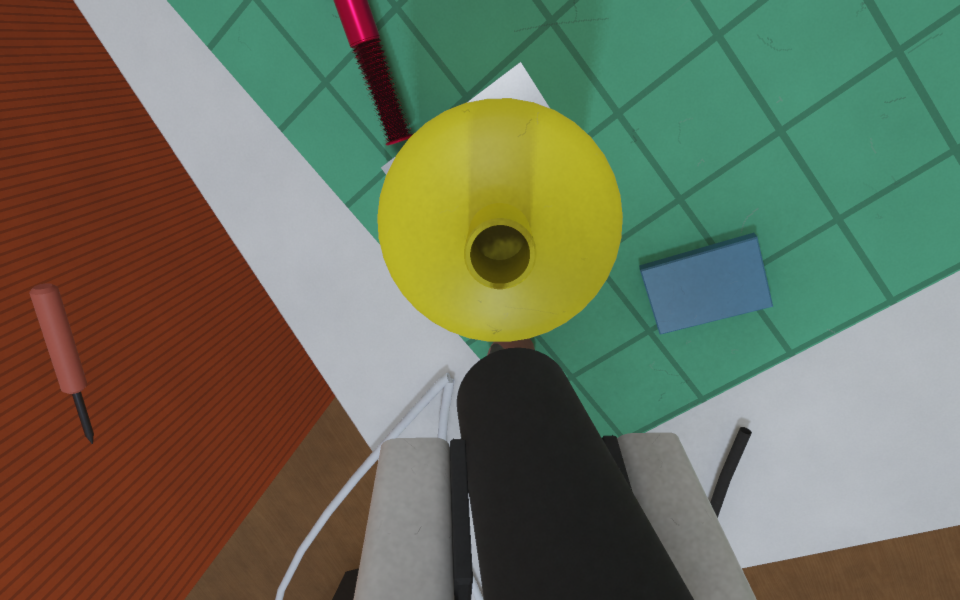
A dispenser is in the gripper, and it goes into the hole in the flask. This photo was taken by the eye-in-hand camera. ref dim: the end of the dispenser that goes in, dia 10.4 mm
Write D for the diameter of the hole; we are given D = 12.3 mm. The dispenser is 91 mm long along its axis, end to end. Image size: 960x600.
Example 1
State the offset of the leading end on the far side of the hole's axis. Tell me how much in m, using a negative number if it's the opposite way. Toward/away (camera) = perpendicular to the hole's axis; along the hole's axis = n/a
+0.0166
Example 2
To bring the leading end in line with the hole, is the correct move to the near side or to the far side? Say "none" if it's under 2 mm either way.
near side
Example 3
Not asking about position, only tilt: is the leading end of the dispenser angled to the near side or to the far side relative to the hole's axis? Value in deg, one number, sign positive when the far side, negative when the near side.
-1
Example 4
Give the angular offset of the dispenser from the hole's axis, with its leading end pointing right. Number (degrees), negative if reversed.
-7
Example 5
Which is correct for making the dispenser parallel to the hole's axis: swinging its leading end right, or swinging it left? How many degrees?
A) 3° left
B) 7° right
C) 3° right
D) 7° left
B
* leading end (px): [495, 348]
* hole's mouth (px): [500, 254]
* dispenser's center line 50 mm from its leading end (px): [551, 508]
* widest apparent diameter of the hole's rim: 60 px
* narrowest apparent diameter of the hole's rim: 58 px
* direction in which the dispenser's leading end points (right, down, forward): [-0.10, -0.32, 0.94]
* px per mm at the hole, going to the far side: 4.8
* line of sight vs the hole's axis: 13°
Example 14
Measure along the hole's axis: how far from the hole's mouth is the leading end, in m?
Unclear from nearly end-on: about 0.0040 to 0.0170 m. A look from the side would settle it.
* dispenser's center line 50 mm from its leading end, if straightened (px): [495, 506]
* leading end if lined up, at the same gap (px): [500, 266]
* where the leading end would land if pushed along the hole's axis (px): [495, 331]
